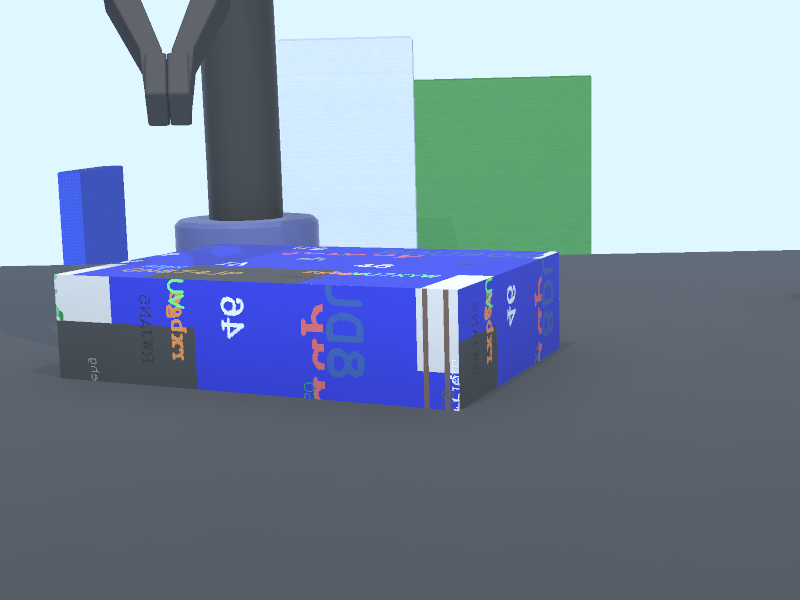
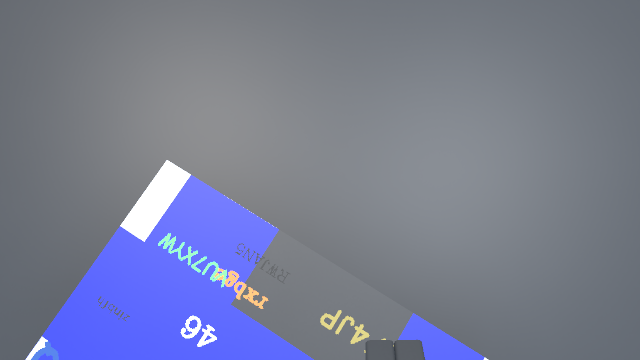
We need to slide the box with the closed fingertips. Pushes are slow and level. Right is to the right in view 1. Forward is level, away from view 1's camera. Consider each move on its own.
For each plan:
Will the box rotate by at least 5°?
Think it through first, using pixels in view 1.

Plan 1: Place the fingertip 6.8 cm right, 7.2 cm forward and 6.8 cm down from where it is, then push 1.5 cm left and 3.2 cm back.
Center of mass: (317, 313)
Path: (395, 290) to (352, 304)
Looking along the push, its line passes 0.1 cm right of the center of mass.
That leaves almost no lever to turn it.
Answer: No.

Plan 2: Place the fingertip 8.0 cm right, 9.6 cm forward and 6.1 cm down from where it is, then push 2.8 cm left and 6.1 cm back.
Center of mass: (317, 313)
Path: (426, 263) to (350, 286)
The line of the push goes through the center of mass.
That leaves almost no lever to turn it.
Answer: No.
